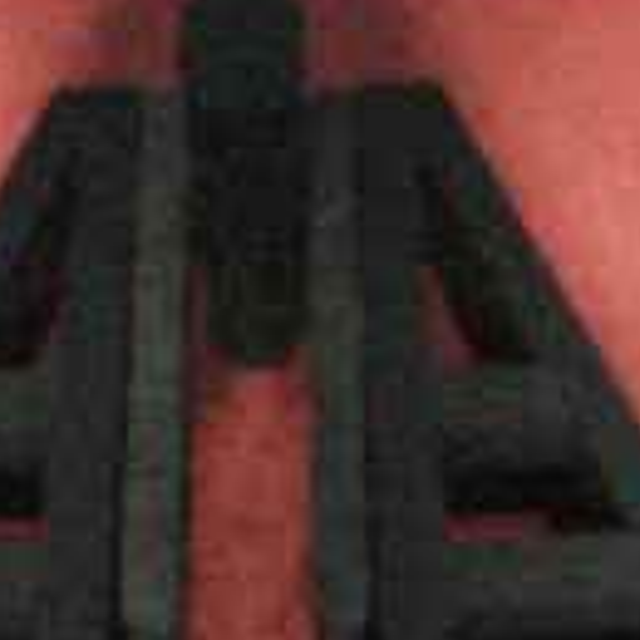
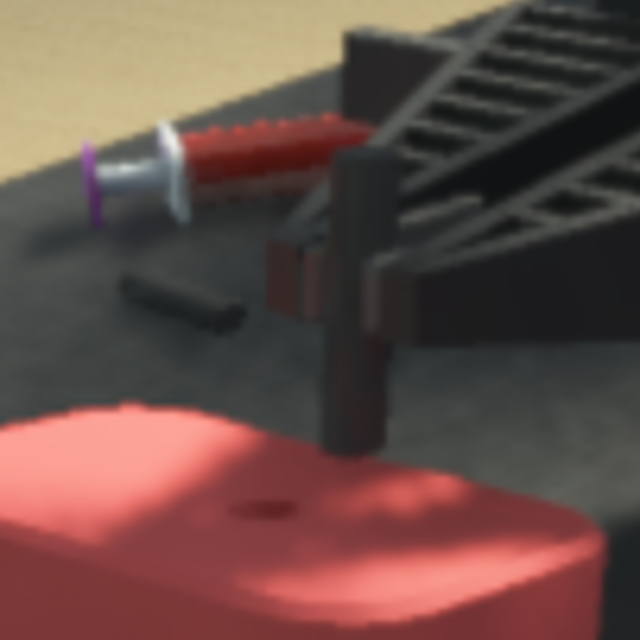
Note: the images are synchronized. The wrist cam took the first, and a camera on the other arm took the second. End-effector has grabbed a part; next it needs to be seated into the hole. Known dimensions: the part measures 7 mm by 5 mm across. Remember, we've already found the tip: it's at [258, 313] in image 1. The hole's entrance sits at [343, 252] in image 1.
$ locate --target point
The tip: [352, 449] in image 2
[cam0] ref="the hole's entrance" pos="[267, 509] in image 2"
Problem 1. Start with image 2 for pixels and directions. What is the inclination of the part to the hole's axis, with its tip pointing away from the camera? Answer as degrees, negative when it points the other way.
3

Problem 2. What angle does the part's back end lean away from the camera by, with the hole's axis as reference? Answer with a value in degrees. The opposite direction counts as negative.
-3

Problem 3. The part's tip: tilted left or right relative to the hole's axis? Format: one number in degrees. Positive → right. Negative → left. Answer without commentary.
0

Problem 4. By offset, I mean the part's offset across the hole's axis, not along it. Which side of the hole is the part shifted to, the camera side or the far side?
The far side, 1 mm.

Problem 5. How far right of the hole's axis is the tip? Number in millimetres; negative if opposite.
8

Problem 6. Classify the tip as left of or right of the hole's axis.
Right

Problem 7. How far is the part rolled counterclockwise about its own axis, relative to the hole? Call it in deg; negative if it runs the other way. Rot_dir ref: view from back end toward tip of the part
-1

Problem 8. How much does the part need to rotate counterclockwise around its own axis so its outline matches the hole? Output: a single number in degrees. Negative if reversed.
1
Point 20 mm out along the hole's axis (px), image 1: [367, 86]
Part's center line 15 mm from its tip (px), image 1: [249, 181]
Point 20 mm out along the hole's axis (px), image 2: [274, 292]
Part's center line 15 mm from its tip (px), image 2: [360, 288]
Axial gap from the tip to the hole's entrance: 6 mm
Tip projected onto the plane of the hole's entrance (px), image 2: [349, 508]
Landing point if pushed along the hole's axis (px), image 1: [256, 349]
